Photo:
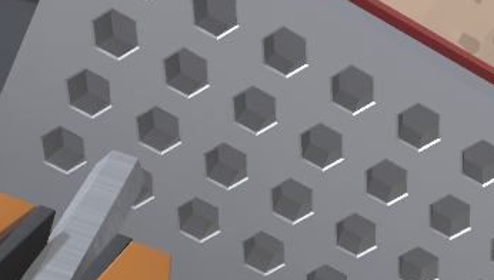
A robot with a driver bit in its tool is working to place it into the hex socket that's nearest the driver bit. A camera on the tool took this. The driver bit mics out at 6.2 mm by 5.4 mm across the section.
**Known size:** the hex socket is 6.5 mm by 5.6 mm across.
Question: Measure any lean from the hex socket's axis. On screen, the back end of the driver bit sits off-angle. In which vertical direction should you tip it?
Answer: Up
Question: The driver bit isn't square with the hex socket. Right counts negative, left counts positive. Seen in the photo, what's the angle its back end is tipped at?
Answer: -5°
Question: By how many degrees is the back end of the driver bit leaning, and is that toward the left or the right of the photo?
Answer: 5°, toward the right.
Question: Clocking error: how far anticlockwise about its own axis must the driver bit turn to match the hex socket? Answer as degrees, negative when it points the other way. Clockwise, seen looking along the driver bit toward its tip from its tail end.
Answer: -8
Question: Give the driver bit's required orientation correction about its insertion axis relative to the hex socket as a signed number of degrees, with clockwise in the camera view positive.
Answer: 8°
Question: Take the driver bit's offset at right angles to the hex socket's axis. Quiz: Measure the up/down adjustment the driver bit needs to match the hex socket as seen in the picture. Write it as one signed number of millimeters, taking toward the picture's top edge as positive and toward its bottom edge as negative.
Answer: +0.9 mm
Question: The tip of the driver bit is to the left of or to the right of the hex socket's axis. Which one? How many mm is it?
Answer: Left, 0.4 mm
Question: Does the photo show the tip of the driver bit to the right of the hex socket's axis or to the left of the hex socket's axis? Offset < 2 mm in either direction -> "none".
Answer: none
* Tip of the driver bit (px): [121, 171]
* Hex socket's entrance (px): [158, 130]
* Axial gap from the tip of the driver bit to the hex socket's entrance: 15.3 mm
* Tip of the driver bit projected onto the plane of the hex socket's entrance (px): [156, 136]
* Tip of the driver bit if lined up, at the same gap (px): [123, 164]
